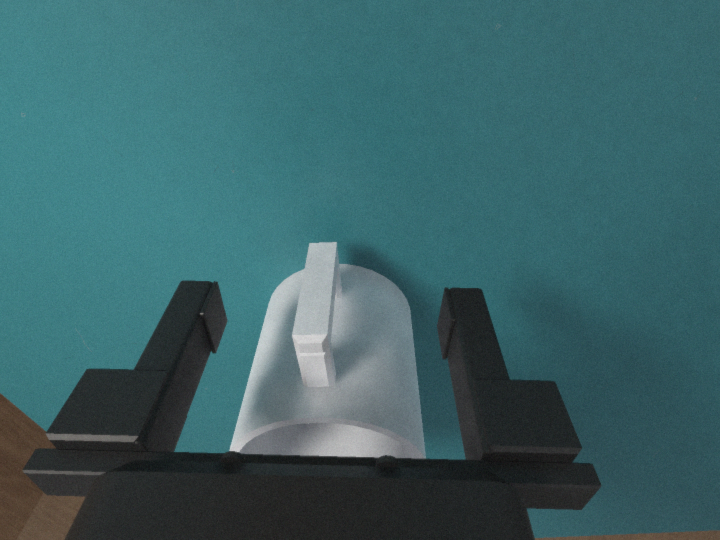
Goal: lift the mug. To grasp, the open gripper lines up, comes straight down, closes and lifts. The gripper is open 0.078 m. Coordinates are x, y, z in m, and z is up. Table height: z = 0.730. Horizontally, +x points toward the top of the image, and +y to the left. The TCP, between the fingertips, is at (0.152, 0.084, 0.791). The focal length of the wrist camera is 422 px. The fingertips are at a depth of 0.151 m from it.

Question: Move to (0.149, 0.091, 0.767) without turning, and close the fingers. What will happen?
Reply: It's held firmly, and lifts cleanly.

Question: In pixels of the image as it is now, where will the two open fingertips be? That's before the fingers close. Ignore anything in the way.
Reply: (222, 265) and (413, 270)
